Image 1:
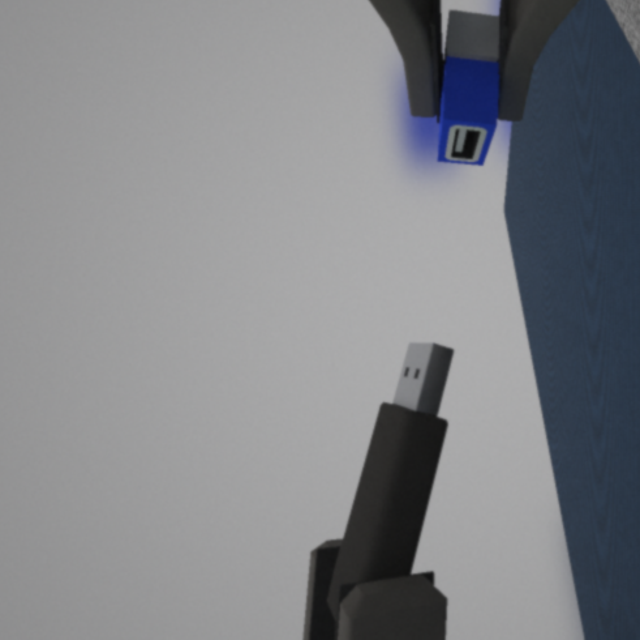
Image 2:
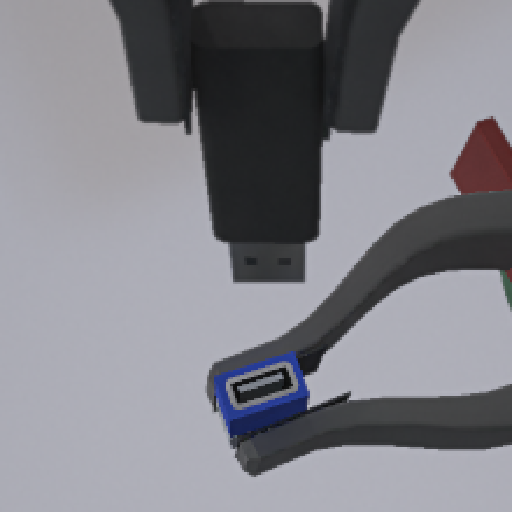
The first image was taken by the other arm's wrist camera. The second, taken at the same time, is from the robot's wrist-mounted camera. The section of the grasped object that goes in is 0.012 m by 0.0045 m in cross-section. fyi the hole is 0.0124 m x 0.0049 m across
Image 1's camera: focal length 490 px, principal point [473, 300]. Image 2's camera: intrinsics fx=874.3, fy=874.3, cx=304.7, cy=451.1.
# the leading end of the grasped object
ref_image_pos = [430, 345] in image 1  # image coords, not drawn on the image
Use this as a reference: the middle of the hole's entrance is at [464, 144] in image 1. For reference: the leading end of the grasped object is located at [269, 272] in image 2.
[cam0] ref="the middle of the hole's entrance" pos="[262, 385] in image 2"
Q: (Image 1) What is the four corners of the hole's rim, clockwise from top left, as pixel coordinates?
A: [455, 128], [481, 130], [472, 159], [450, 157]
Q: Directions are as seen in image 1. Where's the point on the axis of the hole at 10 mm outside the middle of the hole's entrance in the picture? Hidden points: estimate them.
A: [462, 191]
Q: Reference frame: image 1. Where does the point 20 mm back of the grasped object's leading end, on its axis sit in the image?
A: [401, 455]
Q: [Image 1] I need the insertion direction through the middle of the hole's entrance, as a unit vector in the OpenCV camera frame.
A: [0.04, -0.98, 0.17]
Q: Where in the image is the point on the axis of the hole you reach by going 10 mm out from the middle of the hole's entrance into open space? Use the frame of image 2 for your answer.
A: [263, 368]
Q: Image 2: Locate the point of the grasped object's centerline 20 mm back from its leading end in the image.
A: [264, 185]
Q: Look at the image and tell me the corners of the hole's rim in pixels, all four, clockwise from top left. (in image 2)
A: [230, 383], [285, 366], [293, 386], [237, 405]
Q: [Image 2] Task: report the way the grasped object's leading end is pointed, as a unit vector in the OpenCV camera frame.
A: [-0.01, 0.44, 0.90]
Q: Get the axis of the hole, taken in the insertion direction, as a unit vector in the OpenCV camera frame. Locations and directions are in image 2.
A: [-0.07, 0.26, 0.96]
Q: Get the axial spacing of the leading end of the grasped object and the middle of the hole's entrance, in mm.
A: 41.3
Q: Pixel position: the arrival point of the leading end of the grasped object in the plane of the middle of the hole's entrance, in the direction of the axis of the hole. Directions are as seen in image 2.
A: [263, 362]
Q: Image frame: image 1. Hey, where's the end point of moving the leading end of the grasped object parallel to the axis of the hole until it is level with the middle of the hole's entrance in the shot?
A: [442, 137]
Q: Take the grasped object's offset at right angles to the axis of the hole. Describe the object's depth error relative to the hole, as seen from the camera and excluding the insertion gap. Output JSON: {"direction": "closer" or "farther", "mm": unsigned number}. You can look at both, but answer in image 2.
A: {"direction": "farther", "mm": 5.2}
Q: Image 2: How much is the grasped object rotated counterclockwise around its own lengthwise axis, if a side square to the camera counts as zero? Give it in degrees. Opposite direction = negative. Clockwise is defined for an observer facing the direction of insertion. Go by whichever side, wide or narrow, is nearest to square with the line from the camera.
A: -3
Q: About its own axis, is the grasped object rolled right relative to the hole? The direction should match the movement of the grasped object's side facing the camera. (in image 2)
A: No
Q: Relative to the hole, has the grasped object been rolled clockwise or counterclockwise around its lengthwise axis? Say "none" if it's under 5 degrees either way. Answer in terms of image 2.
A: Clockwise
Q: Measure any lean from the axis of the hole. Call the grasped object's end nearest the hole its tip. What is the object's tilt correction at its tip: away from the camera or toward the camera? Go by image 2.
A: The tip needs 11° away from the camera.
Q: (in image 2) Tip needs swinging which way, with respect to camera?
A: Away from the camera.
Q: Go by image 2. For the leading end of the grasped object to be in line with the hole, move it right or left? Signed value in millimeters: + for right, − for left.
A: -0.1
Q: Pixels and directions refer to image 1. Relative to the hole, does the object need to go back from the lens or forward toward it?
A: Back from the lens, 2.4 mm.
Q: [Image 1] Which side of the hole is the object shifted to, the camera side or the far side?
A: The camera side, 2.4 mm.
